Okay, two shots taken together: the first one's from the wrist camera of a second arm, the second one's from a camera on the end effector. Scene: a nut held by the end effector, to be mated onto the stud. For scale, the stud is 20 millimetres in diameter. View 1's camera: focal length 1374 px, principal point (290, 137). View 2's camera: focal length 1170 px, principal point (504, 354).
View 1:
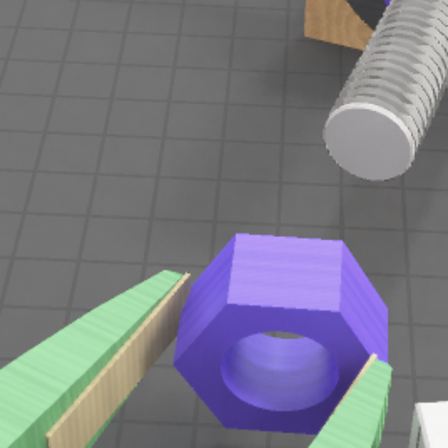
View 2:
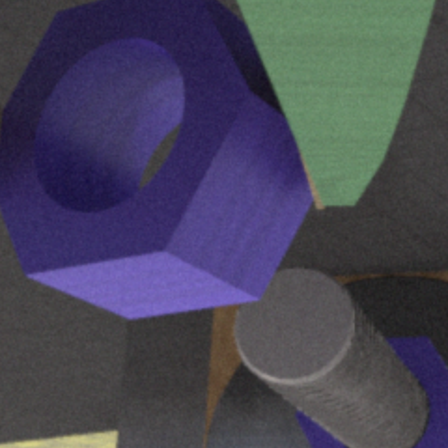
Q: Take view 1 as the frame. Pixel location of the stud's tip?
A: (367, 144)
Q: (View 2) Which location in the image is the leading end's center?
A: (204, 184)
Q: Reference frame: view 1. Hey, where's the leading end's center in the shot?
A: (286, 300)
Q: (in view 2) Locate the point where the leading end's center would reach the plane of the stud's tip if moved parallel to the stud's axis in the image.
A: (306, 298)
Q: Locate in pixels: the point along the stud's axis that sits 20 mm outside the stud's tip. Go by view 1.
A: (336, 206)
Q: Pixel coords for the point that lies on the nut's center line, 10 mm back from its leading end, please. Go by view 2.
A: (150, 150)
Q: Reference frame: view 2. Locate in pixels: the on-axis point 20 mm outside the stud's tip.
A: (250, 279)
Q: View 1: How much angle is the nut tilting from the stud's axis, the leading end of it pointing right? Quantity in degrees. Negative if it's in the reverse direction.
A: -15
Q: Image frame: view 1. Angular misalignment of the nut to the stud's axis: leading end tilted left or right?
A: left
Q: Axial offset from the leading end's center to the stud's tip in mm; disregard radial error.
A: 43.1 mm
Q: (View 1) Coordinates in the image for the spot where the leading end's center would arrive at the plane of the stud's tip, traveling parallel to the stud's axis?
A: (357, 157)
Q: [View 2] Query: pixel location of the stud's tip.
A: (293, 322)
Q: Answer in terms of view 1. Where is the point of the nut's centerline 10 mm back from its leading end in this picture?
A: (282, 341)
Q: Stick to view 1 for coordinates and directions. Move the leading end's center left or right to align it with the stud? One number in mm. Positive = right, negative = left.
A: 0.7
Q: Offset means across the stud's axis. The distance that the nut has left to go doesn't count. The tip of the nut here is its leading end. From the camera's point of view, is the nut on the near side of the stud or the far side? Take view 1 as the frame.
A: The far side.
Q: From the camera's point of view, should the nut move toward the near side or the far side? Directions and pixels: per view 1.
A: Toward the near side.
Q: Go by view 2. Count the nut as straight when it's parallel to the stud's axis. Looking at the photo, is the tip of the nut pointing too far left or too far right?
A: It's pointing too far right.
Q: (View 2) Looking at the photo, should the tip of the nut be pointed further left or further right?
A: It should be pointed further left.
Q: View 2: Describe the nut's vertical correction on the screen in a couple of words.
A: Move it down
